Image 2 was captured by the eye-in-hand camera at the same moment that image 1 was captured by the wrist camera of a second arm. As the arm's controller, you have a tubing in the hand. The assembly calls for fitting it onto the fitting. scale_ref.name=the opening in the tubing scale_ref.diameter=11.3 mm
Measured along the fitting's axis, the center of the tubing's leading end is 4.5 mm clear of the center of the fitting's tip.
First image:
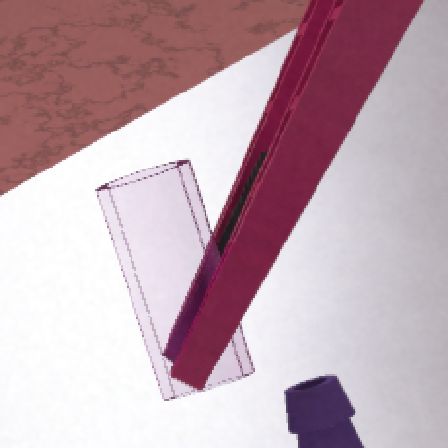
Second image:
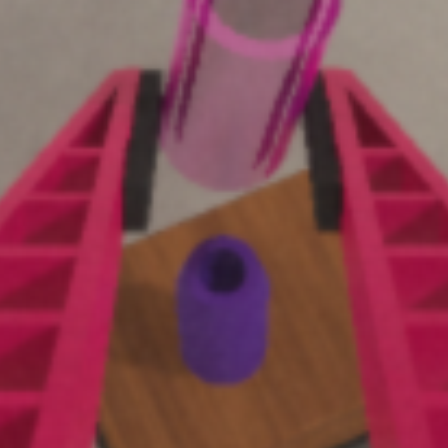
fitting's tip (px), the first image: (310, 383)
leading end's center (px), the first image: (209, 387)
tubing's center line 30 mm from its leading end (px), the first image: (150, 198)
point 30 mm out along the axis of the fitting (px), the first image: (254, 196)
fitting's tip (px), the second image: (222, 271)
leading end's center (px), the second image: (224, 130)
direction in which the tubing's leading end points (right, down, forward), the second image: [-0.12, 0.47, 0.88]
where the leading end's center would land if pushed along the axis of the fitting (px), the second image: (224, 146)
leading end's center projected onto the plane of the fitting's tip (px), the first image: (218, 413)

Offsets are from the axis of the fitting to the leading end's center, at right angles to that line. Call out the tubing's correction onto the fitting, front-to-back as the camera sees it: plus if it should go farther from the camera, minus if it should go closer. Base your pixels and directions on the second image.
-15.3 mm

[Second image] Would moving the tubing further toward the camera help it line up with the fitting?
Yes

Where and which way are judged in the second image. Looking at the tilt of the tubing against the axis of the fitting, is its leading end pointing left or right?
left

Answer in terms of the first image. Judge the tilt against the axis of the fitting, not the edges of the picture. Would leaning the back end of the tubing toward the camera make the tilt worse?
No
